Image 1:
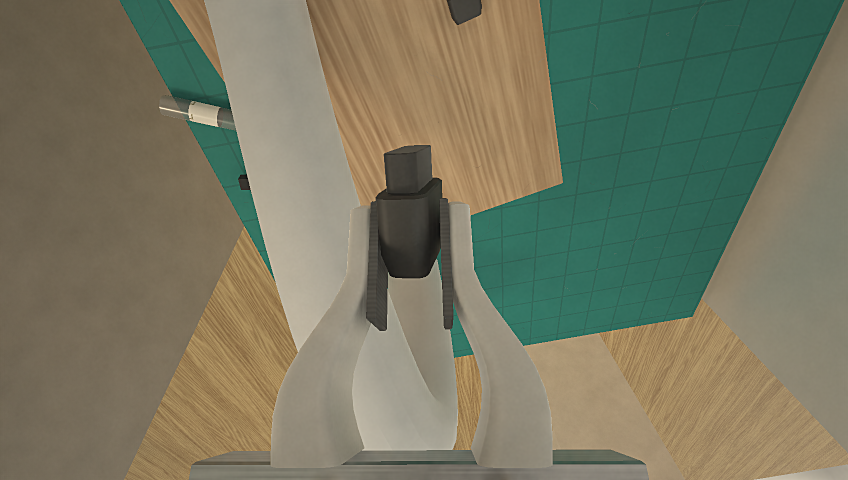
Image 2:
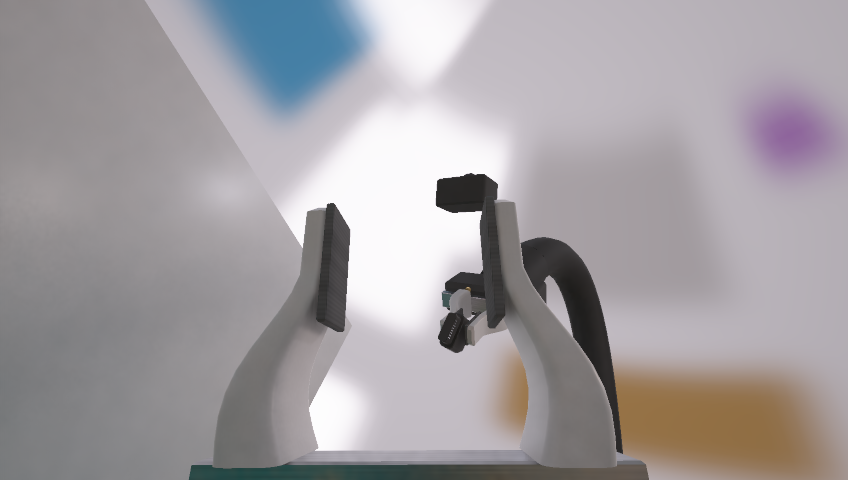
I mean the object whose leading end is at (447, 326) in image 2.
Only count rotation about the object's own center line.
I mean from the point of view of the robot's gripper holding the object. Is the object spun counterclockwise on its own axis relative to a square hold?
Yes

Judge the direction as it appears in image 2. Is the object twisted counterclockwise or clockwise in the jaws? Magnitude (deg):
10° clockwise

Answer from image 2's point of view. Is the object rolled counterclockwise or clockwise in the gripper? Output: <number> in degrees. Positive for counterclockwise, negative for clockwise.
-10

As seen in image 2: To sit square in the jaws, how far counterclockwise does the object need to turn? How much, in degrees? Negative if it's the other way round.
+10
